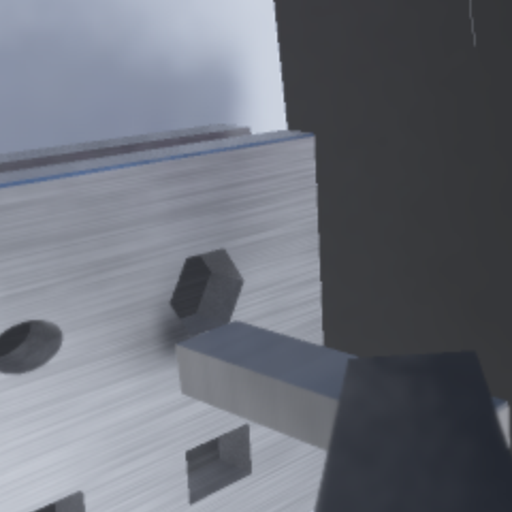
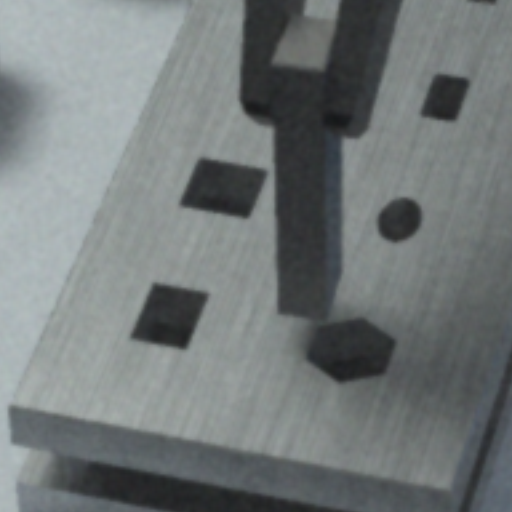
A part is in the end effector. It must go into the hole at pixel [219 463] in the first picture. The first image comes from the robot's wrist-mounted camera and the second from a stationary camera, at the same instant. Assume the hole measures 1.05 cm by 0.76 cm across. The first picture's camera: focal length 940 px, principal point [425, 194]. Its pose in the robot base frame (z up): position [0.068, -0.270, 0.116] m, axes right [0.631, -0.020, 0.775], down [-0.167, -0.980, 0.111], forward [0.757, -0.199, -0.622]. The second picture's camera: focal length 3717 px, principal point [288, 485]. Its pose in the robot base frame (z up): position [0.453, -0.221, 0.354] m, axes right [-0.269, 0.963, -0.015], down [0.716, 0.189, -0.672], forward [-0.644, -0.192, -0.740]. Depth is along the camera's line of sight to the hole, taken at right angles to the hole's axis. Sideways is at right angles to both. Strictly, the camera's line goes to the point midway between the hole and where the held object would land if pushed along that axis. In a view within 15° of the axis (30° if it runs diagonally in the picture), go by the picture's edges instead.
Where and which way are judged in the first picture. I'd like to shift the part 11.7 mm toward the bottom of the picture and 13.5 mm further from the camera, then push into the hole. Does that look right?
Not yet. Roll the part 3° clockwise, as seen from its tail end. Then make that move, and guide it straight in.
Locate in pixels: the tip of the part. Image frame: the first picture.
[207, 355]
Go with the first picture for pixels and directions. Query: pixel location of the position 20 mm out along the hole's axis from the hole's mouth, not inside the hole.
[326, 511]
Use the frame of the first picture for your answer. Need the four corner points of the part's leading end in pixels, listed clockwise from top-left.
[173, 343], [234, 319], [239, 366], [179, 393]
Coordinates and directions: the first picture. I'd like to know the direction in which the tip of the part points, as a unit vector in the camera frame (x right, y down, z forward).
[-0.78, -0.11, 0.62]
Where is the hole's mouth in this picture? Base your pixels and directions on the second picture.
[169, 316]
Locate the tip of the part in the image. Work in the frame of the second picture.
[310, 294]
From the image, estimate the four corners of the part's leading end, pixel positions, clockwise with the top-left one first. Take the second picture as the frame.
[294, 265], [342, 272], [327, 323], [277, 316]
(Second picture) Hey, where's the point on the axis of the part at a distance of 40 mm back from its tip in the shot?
[306, 52]
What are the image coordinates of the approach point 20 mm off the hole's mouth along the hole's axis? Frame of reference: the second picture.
[163, 200]
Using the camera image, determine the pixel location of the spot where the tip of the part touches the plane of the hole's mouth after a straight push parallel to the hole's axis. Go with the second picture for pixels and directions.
[310, 318]
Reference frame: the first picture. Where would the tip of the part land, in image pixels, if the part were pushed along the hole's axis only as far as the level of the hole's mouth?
[185, 347]
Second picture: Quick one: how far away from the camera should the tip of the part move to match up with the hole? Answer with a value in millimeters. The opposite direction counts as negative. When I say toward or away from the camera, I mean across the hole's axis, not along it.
1.4
